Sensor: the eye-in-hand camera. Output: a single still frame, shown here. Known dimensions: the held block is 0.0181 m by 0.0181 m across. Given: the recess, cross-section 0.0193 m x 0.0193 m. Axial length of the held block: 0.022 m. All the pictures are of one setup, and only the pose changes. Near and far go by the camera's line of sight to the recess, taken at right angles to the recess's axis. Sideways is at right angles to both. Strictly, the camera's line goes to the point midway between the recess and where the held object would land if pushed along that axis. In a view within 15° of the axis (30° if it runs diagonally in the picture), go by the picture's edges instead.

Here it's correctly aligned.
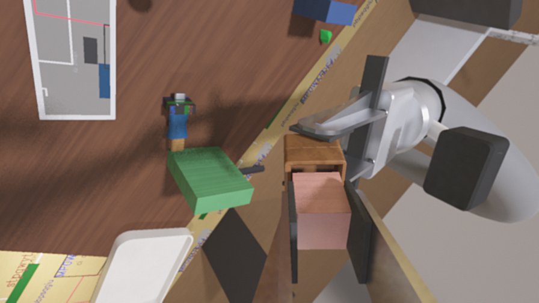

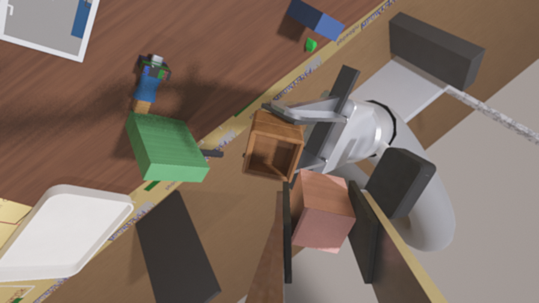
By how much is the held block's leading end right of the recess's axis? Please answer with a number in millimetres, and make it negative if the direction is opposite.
17.7
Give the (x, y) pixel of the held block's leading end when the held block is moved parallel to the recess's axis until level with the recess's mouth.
x=310, y=165

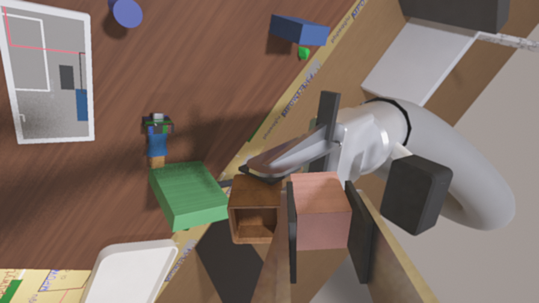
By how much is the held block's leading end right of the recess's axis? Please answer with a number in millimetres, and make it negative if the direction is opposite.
24.7
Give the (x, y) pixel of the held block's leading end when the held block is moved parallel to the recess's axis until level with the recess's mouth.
x=312, y=189

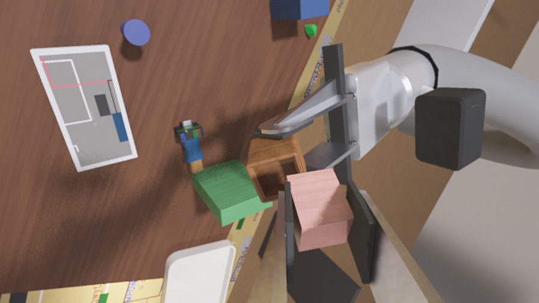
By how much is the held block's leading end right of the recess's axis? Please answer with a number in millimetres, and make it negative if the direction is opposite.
12.8
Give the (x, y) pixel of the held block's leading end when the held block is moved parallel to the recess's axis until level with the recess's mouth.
x=304, y=165

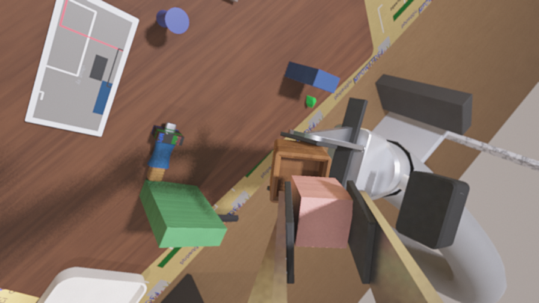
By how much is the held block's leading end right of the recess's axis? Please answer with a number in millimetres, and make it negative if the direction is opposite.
2.4
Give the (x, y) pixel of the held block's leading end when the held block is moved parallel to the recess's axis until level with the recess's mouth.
x=307, y=187

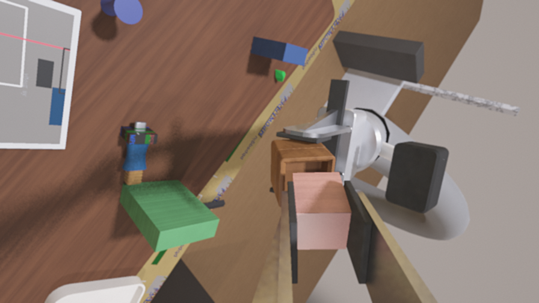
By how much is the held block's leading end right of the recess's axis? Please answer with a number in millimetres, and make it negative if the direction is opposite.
1.4
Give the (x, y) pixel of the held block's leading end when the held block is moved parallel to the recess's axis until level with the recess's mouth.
x=308, y=179

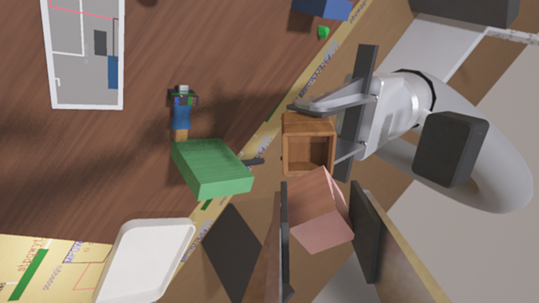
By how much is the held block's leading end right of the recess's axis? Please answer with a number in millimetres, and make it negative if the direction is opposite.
-0.3
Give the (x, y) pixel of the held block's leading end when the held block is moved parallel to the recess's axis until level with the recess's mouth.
x=308, y=159

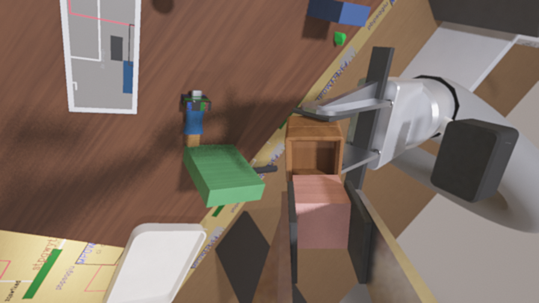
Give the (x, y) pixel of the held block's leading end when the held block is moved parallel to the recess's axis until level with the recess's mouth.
x=313, y=176
